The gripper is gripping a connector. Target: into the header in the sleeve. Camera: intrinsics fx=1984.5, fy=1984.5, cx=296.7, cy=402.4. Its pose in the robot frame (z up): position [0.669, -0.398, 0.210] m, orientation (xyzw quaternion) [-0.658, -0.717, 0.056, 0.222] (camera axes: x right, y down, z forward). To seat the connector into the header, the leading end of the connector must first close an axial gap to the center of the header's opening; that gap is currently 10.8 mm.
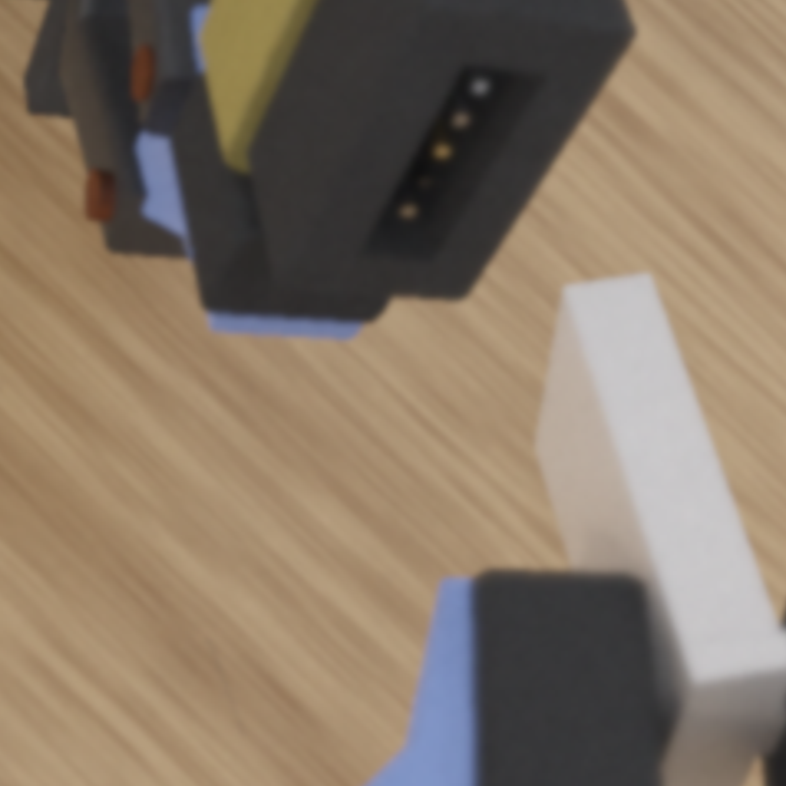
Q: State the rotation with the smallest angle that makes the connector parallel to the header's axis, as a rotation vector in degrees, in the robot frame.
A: [0, 0, 0]
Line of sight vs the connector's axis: 57.9°
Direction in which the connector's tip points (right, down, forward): [-0.19, -0.82, 0.55]
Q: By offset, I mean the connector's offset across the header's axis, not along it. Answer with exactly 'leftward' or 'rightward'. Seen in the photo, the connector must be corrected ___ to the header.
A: leftward
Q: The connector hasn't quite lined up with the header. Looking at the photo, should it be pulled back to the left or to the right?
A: It should be pulled back to the left.
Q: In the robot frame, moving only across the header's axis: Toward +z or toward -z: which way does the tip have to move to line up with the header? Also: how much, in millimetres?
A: +z, 6.4 mm
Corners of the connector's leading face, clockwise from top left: [562, 283], [648, 270], [610, 429], [533, 442]
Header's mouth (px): [448, 169]
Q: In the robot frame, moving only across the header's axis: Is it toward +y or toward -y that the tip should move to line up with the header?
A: -y
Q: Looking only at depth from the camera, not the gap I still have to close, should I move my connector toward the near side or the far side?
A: Toward the near side.
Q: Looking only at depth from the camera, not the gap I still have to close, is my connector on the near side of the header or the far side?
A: It's on the far side.
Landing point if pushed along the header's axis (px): [545, 233]
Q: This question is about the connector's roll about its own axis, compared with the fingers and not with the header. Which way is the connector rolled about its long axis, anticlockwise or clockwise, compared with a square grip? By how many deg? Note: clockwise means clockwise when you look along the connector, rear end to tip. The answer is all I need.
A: Clockwise, 0.5°
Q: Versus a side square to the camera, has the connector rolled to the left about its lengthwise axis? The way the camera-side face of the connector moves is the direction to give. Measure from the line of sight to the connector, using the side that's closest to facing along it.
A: No
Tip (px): [587, 361]
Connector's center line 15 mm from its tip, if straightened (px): [653, 558]
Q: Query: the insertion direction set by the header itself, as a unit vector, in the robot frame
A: [-0.96, -0.17, -0.23]
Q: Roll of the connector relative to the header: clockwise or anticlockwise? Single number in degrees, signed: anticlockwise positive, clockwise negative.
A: 19.9
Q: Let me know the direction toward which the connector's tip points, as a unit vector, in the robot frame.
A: [-0.96, -0.17, -0.23]
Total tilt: 0.0°
